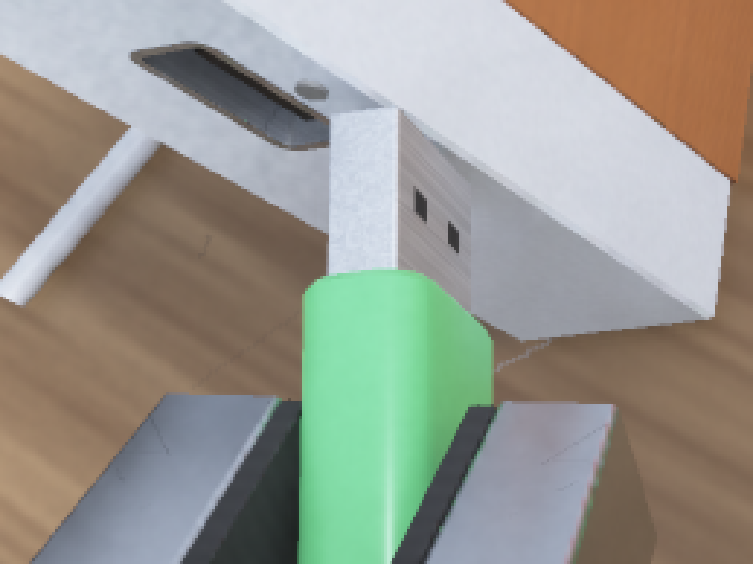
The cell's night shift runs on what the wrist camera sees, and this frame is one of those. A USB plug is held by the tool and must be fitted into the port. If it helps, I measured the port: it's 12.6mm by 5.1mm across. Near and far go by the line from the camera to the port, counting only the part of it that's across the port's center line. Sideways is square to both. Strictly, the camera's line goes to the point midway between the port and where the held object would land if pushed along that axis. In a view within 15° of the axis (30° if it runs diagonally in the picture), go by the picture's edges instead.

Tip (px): [403, 149]
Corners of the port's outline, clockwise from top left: [137, 57], [200, 46], [347, 137], [288, 146]
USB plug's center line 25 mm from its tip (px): [401, 498]
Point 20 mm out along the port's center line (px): [186, 375]
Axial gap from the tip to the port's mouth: 2 mm
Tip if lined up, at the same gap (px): [240, 130]
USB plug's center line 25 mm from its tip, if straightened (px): [339, 498]
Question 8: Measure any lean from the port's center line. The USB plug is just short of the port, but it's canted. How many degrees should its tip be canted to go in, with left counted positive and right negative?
-8.0°
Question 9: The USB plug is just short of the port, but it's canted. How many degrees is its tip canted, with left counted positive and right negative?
+8.0°
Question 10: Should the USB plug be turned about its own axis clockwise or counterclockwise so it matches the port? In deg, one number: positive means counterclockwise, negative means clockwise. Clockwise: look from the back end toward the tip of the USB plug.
17.5
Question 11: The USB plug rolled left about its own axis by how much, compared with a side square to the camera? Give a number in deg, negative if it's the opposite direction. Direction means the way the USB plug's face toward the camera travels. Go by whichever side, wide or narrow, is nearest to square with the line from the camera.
23.3
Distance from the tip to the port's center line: 10 mm
